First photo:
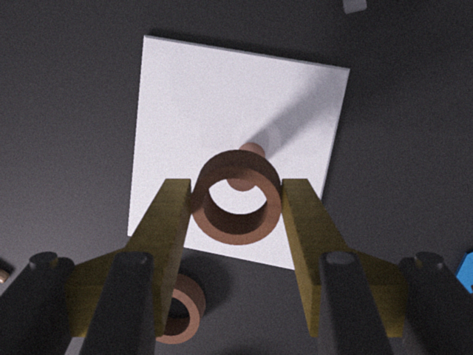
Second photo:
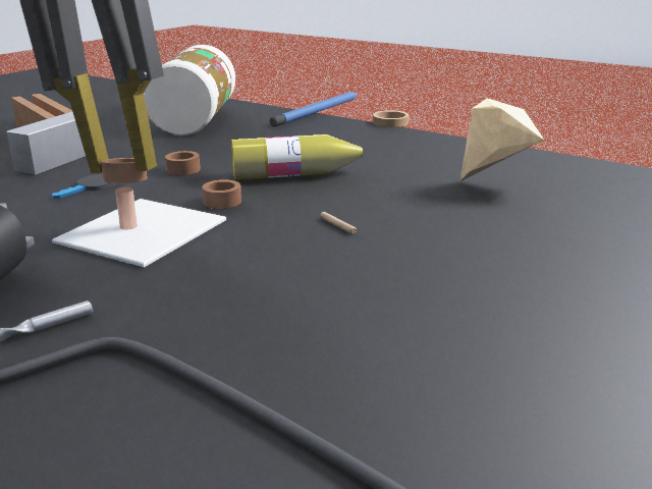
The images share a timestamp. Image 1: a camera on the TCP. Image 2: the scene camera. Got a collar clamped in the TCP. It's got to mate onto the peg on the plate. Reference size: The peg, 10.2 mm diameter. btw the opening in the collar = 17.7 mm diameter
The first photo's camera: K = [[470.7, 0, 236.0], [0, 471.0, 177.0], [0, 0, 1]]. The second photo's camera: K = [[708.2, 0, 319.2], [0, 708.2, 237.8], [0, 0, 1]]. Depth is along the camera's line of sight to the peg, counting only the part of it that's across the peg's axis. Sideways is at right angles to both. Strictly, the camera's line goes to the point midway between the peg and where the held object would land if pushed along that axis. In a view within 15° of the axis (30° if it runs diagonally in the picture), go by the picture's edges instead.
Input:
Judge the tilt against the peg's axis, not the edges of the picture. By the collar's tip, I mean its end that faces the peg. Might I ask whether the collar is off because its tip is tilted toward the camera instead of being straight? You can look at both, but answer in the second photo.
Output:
Yes
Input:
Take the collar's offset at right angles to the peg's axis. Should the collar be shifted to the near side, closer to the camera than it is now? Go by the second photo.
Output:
Yes
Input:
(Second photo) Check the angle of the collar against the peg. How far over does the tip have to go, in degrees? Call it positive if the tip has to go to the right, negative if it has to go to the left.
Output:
+3°
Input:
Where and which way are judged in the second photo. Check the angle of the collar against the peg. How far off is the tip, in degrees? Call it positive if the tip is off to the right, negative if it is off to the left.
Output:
-3°
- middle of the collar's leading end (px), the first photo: [238, 187]
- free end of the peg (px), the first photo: [242, 175]
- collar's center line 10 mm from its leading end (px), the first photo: [235, 205]
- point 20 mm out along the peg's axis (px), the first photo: [231, 198]
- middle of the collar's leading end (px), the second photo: [125, 180]
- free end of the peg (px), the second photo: [124, 189]
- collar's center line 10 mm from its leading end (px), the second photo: [124, 162]
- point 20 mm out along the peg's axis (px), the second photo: [119, 157]
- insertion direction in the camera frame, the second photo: [0.01, 0.91, 0.40]
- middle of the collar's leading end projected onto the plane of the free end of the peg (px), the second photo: [126, 188]
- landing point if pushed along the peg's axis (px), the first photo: [241, 182]
